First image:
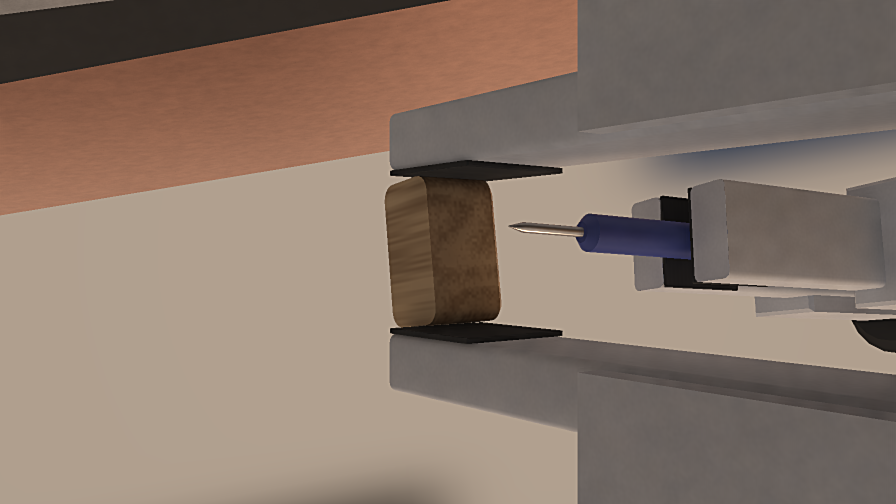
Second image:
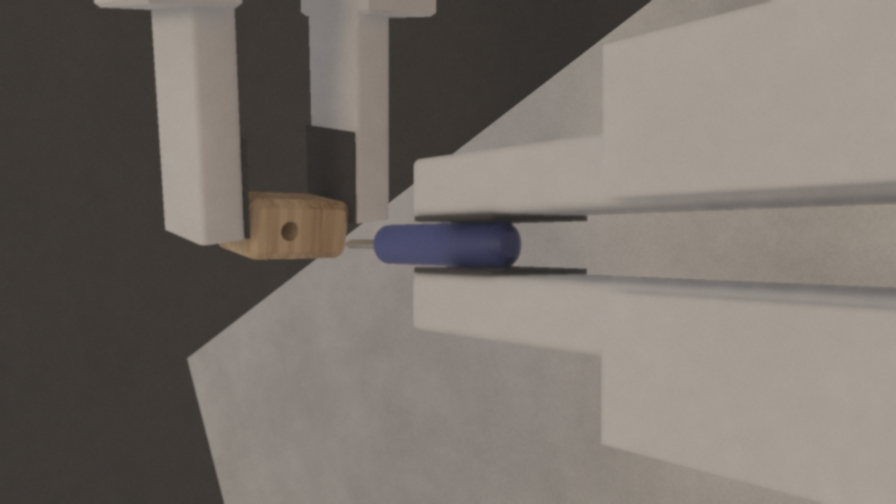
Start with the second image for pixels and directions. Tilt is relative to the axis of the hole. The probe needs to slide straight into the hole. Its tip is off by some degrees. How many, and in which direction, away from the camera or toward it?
7 degrees, away from the camera.
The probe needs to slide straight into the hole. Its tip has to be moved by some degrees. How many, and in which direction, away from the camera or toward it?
7 degrees, toward the camera.
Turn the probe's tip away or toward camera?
toward
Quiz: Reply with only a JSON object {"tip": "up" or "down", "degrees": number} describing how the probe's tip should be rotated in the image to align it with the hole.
{"tip": "up", "degrees": 8}
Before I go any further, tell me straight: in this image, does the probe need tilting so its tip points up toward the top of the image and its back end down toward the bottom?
Yes
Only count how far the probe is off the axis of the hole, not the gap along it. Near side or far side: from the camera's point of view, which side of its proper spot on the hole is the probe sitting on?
Far side
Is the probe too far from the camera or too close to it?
Too far from the camera, by 10 mm.
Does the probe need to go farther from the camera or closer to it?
Closer to the camera, by 10 mm.
